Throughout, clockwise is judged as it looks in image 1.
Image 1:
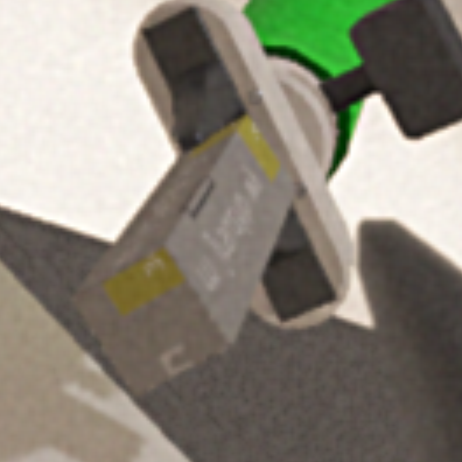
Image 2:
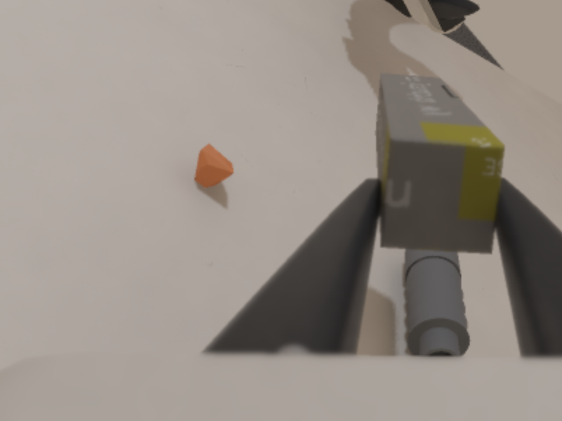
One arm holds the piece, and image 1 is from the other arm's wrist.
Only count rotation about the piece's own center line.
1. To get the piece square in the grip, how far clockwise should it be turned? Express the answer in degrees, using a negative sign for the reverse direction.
6.5
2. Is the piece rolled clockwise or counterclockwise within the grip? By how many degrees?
counterclockwise, 6.5°
